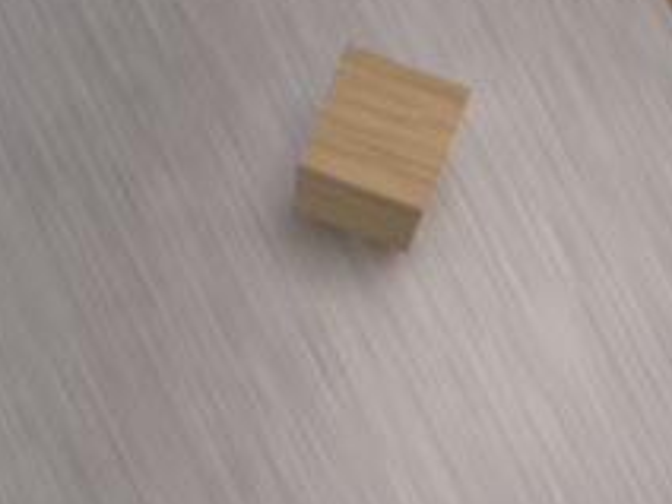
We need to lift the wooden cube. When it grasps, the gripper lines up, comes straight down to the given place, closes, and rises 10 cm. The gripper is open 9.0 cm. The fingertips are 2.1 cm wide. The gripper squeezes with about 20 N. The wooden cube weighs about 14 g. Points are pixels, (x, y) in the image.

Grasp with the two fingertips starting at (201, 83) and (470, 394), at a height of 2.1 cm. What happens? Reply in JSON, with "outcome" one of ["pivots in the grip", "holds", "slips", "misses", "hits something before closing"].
{"outcome": "slips"}
